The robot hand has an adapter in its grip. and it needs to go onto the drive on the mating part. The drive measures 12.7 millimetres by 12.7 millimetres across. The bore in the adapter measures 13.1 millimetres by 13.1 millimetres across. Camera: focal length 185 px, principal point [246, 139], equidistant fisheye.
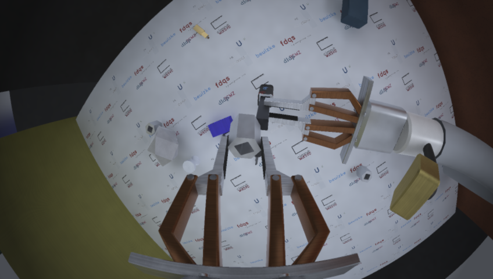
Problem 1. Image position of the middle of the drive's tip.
[261, 124]
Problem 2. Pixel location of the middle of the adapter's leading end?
[245, 124]
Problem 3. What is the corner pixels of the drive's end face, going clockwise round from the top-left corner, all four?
[255, 118], [268, 119], [267, 130], [255, 129]
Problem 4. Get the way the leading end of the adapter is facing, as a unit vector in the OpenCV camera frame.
[0.03, -0.70, 0.71]
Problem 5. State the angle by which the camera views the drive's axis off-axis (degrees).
29.3°
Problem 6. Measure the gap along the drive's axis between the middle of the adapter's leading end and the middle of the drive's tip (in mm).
3.1 mm
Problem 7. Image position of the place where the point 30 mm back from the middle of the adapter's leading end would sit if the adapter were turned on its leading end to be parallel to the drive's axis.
[240, 141]
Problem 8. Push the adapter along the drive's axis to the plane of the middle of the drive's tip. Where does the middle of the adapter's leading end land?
[246, 122]
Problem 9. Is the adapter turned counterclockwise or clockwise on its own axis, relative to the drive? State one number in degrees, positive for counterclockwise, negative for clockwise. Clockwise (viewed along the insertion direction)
24.8
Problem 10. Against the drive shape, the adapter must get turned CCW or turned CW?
CW
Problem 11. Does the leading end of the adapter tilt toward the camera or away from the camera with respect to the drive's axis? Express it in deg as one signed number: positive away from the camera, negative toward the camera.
-9.5
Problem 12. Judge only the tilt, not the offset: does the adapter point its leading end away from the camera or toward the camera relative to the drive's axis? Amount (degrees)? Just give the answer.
Toward, 9.5°
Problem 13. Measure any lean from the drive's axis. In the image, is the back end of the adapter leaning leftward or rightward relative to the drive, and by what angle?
Rightward, 7.9°
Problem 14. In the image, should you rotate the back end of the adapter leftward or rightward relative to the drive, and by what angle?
Leftward, 7.9°
